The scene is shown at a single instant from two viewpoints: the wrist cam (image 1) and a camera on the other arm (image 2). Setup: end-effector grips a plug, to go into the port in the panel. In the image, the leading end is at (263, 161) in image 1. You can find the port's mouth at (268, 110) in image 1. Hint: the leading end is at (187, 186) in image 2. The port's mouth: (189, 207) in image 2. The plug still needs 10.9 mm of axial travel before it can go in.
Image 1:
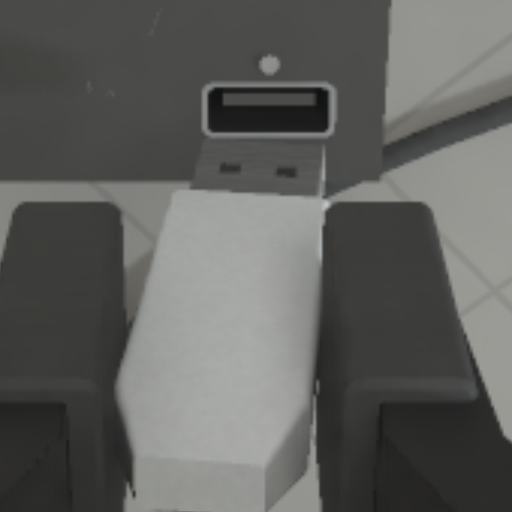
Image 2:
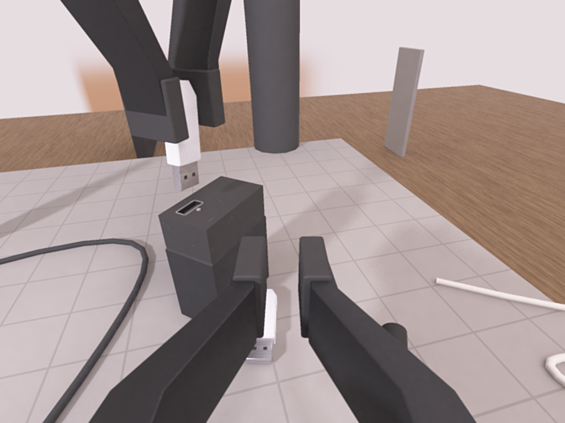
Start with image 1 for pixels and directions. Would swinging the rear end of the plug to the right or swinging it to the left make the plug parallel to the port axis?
Right

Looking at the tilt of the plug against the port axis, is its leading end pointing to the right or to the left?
Right

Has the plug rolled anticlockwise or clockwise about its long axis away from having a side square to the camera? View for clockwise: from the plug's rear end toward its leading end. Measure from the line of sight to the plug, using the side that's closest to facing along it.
Anticlockwise

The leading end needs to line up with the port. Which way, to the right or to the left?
Right

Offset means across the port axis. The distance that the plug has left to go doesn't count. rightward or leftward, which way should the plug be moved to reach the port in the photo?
rightward

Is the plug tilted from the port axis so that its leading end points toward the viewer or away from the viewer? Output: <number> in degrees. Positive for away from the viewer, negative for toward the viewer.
0.0

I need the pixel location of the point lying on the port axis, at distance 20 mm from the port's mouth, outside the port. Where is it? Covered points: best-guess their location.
(274, 209)

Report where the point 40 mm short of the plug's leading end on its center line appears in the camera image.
(211, 428)

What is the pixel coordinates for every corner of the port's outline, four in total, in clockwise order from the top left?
(207, 87), (330, 87), (328, 132), (208, 132)

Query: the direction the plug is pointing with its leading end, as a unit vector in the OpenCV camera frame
[0.12, -0.45, 0.89]

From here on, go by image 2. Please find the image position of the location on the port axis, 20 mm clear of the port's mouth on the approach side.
(182, 169)

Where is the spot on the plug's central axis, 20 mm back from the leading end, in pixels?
(183, 144)

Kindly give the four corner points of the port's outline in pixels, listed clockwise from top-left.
(176, 212), (194, 200), (202, 202), (184, 214)

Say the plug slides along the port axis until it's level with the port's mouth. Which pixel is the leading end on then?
(190, 206)

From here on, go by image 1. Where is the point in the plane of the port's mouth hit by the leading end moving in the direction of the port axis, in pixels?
(261, 110)

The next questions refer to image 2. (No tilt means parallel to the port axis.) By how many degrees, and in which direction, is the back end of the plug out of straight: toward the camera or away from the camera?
5.2°, away from the camera

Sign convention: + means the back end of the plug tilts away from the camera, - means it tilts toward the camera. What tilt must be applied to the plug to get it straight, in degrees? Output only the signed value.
-5.2
